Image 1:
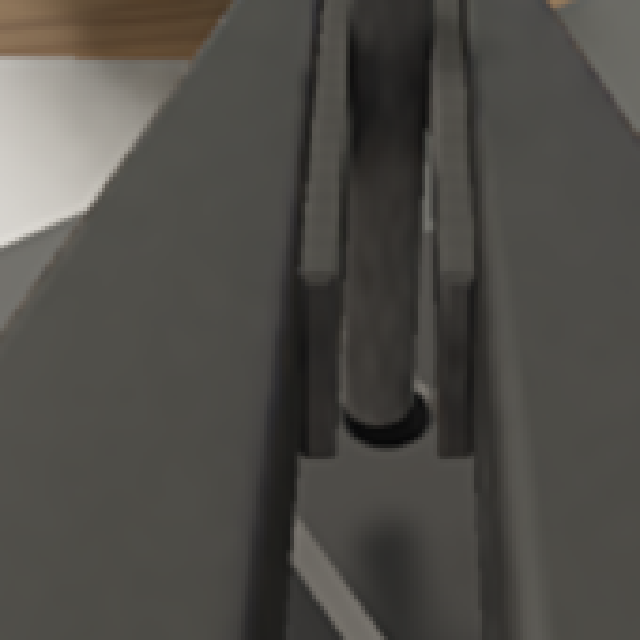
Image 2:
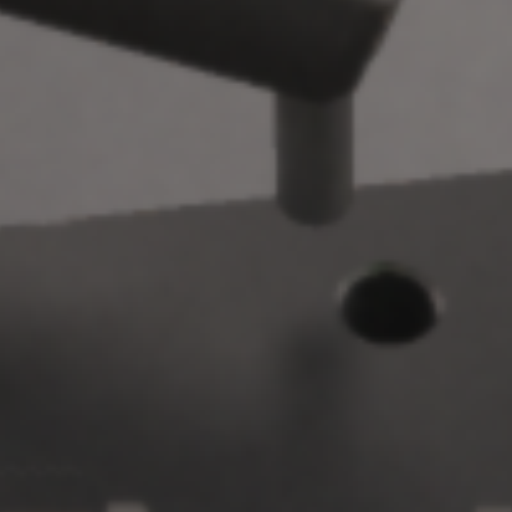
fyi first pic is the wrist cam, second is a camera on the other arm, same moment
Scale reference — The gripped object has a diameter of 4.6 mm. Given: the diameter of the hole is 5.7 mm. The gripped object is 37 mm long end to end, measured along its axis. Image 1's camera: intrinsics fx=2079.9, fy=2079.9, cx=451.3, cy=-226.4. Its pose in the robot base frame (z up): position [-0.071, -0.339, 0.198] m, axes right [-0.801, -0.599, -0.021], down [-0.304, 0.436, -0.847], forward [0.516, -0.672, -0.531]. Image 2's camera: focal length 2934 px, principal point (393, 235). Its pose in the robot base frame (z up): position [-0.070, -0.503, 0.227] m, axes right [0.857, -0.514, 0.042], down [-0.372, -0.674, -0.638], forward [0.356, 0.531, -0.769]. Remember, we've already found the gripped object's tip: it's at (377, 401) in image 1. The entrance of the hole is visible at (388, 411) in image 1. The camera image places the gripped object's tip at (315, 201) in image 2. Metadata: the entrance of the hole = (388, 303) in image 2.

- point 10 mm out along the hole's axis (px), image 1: (382, 305)
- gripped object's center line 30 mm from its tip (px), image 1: (392, 35)
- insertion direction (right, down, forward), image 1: [0.02, 0.85, 0.53]
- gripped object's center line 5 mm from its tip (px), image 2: (314, 149)
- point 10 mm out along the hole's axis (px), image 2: (395, 196)
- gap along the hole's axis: 6.7 mm
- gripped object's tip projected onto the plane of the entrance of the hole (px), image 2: (313, 272)
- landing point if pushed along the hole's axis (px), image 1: (381, 472)
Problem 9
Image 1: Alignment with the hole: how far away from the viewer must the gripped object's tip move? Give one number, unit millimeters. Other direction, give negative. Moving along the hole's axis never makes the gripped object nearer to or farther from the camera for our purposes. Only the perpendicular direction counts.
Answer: 5.1
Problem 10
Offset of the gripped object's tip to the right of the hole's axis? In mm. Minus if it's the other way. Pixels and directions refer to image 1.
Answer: -0.7
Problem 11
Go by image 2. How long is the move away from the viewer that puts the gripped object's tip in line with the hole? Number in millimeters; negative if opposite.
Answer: -2.1
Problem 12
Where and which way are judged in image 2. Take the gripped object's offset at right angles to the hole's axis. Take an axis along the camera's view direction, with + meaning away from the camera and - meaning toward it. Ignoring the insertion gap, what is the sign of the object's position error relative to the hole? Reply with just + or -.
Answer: +
